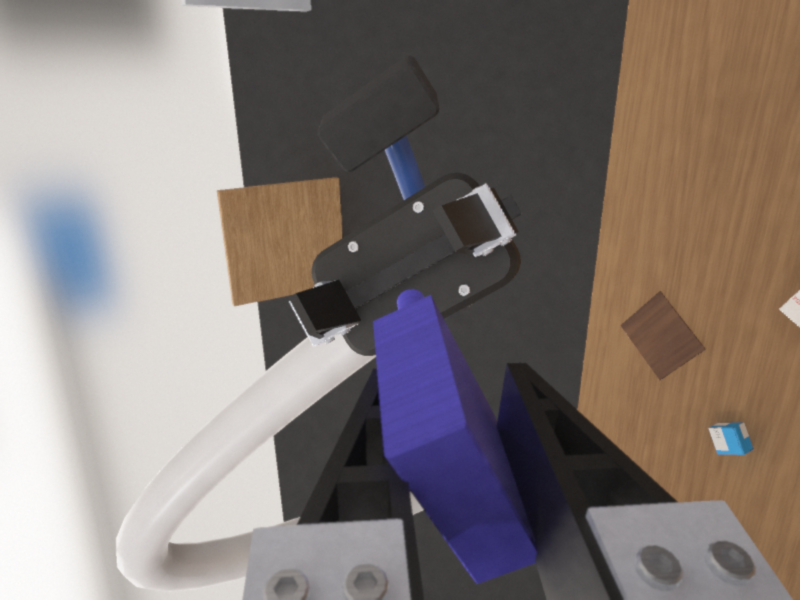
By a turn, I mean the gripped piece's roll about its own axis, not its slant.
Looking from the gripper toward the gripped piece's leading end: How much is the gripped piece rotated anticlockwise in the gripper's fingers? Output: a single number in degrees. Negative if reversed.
26.7
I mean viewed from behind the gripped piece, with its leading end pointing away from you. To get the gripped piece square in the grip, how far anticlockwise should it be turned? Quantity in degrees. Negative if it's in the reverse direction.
-26.7
